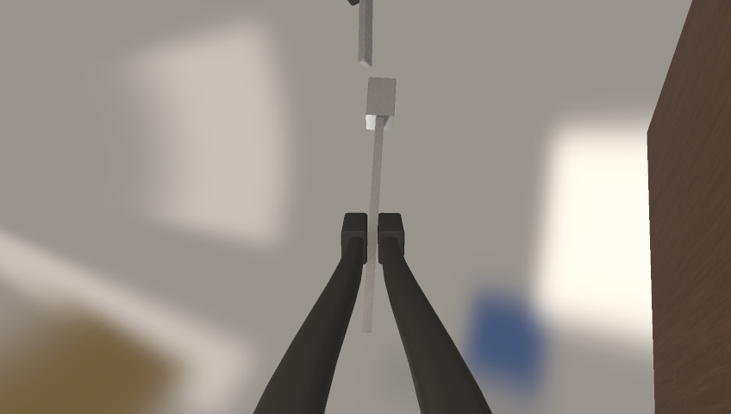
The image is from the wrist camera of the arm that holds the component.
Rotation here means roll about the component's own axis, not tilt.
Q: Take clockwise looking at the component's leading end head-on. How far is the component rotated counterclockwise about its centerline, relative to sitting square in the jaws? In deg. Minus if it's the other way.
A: 0
